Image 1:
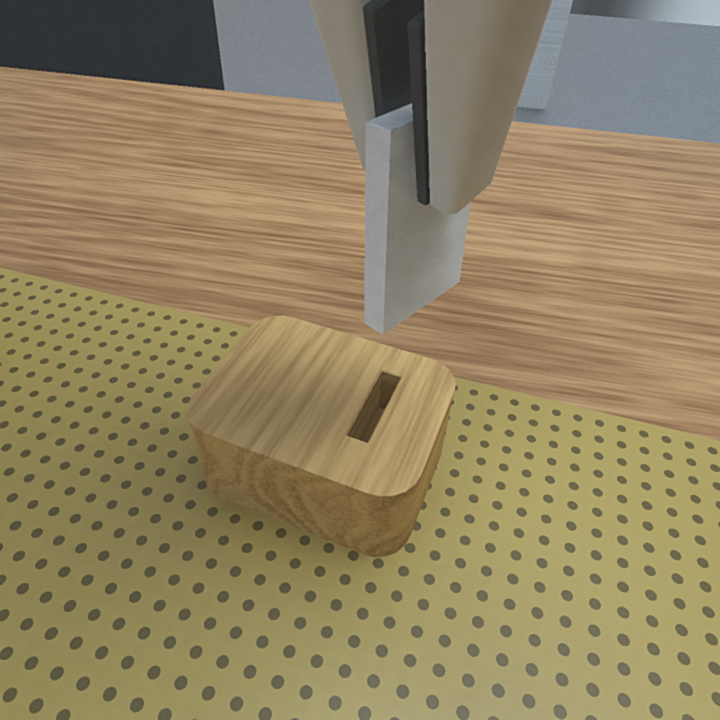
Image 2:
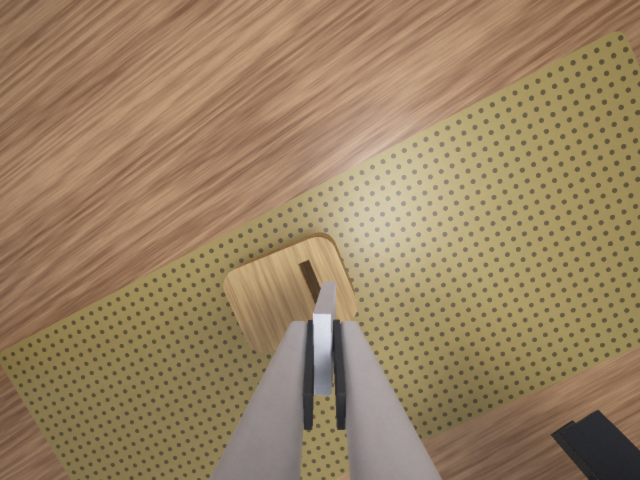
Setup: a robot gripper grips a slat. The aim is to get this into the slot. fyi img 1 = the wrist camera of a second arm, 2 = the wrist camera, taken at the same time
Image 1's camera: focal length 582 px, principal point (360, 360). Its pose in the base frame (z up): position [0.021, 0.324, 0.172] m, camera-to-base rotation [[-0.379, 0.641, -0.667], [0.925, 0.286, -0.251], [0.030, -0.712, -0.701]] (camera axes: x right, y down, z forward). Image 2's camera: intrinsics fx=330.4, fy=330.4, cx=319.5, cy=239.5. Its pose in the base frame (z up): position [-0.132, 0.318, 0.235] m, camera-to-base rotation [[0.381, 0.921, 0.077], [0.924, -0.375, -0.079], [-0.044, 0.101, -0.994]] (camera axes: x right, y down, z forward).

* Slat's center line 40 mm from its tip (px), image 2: (323, 347)
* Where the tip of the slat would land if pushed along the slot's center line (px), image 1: (398, 427)
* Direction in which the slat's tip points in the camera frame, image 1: [0.00, 0.73, 0.69]
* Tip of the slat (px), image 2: (329, 310)
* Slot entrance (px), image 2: (312, 283)
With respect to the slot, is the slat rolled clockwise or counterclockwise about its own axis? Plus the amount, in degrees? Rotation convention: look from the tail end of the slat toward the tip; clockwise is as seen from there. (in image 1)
Clockwise, 22 degrees
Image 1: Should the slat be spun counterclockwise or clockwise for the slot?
Counterclockwise
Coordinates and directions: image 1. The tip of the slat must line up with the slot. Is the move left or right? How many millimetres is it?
Left, 7.7 mm
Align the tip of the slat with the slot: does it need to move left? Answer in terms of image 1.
Yes
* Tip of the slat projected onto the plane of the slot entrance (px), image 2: (330, 286)
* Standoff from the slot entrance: 48.0 mm
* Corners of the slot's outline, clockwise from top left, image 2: (298, 264), (308, 260), (326, 303), (316, 307)
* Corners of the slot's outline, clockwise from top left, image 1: (381, 370), (401, 376), (368, 442), (346, 434)
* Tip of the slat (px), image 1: (413, 302)
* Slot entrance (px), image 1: (375, 404)
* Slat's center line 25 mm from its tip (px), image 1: (421, 208)
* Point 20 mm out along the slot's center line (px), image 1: (378, 358)
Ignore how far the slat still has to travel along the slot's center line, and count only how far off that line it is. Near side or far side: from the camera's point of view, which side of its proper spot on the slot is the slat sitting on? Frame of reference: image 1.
Near side
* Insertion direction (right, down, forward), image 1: [-0.03, 0.71, 0.70]
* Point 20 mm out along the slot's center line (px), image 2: (310, 292)
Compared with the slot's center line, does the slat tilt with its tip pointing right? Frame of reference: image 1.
Yes
